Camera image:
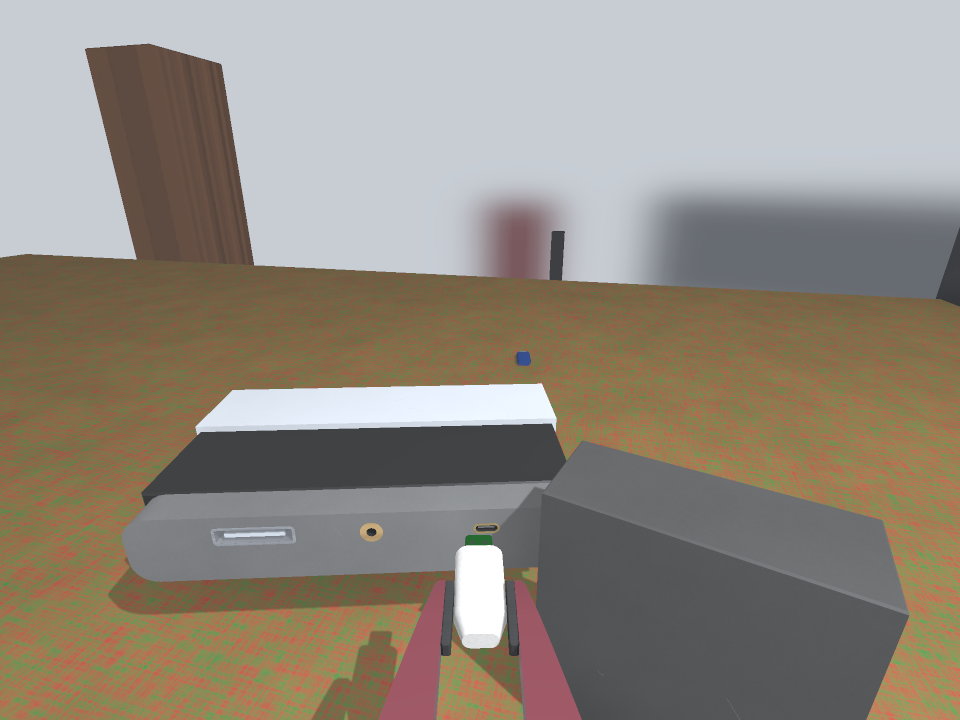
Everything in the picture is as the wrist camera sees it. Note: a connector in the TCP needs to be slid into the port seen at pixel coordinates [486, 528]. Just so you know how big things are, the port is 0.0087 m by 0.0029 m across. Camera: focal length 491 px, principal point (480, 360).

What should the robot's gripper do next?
Tilt the connector's back end 2 deg right, pivoting on its tip. Move the connector 0.3 cm right and 2.8 cm away from the camera. Then guide it straight in.
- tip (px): (478, 537)
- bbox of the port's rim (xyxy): [475, 525, 497, 531]
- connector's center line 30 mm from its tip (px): (480, 623)
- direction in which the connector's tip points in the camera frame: [-0.02, -0.38, 0.92]
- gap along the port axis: 3.7 cm
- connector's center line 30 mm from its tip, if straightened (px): (484, 620)
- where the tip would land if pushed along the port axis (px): (473, 469)
